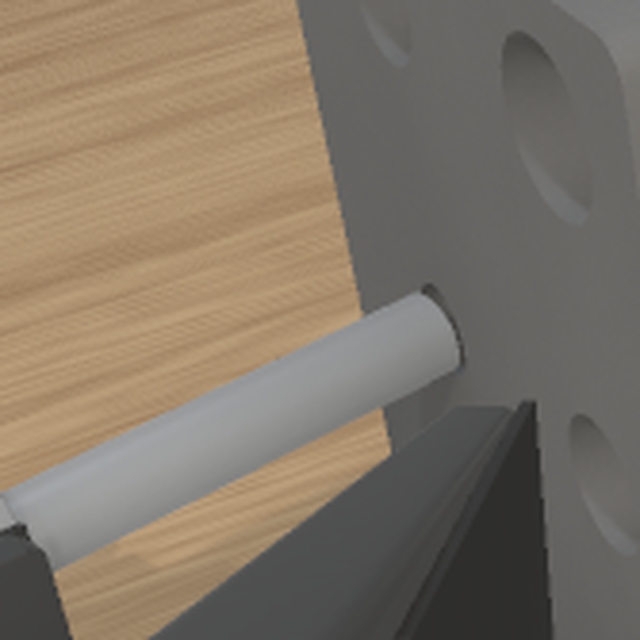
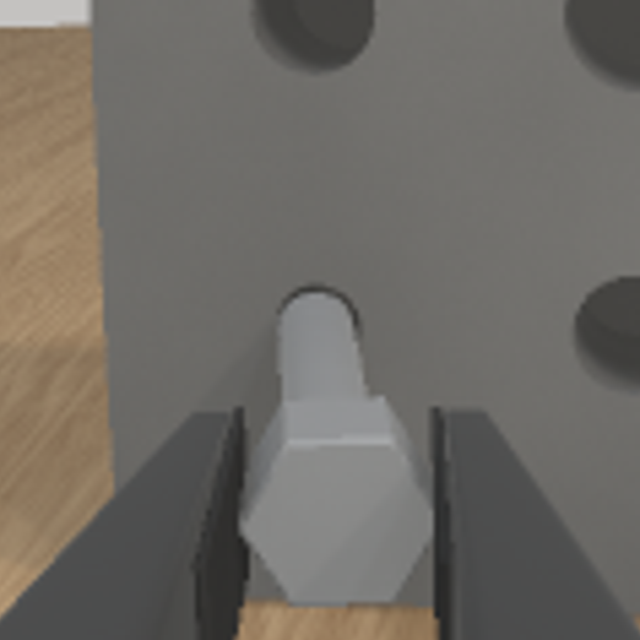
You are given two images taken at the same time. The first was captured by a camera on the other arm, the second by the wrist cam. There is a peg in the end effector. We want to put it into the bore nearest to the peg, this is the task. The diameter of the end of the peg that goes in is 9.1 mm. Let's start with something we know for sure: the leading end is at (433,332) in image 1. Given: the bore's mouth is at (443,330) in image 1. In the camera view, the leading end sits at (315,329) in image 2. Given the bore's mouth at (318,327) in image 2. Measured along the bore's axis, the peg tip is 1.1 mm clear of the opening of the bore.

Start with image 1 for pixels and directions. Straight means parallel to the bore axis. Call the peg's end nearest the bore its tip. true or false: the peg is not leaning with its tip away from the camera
false

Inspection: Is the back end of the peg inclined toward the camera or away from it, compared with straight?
The back end is inclined 9.5° toward the camera.

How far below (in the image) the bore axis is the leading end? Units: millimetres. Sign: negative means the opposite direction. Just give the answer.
-0.1

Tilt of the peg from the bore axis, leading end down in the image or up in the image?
Up

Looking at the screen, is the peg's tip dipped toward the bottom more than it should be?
No
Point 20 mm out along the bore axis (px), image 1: (264,389)
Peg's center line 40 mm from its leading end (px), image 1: (101,496)
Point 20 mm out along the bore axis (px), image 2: (288,373)
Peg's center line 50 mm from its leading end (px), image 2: (334,475)
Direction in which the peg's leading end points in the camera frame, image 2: [-0.11, -0.38, 0.92]
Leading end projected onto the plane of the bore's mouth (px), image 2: (316,326)
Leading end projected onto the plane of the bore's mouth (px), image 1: (442,329)

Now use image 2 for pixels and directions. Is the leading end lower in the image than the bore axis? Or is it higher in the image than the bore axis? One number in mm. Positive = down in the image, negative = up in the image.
-0.1
